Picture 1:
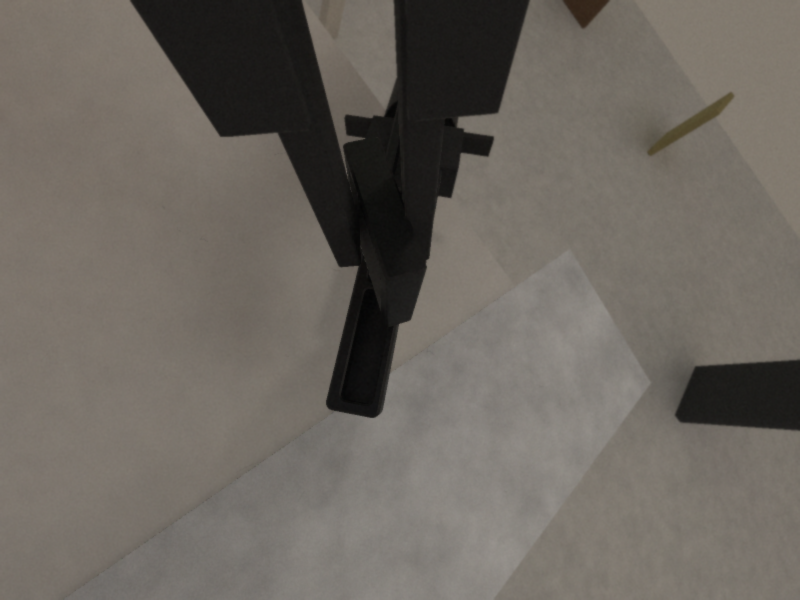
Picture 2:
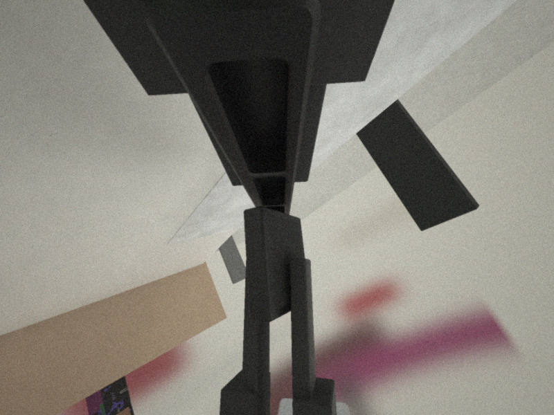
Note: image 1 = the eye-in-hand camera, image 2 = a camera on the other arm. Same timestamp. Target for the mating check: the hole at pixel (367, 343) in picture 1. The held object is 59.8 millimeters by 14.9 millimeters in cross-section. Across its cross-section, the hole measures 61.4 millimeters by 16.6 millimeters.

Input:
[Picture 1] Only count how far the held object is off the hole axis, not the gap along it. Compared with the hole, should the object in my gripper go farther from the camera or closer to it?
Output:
It should go closer to the camera.
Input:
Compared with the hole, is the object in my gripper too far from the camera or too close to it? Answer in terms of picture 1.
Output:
It's too far from the camera.
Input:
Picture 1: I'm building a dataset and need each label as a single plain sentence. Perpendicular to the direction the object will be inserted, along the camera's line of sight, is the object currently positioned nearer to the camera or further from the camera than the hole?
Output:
It is positioned further from the camera.
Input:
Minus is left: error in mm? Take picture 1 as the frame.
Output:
17.5 mm
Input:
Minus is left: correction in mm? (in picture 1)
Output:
-17.5 mm
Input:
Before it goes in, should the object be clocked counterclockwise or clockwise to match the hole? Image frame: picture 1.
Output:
clockwise
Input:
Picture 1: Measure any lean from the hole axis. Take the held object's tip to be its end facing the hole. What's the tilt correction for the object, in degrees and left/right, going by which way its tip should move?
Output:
3° right
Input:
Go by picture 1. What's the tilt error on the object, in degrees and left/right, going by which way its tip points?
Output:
3° left
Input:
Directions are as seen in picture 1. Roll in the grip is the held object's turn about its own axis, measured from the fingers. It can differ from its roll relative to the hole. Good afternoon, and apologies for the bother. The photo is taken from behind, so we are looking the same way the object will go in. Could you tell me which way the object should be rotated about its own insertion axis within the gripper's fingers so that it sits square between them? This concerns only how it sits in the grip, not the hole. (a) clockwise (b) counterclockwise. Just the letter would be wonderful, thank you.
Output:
a
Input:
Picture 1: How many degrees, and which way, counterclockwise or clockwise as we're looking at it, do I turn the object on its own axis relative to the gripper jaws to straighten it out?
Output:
13 degrees clockwise
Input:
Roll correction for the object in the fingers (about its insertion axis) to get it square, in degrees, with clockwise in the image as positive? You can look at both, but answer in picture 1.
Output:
13°
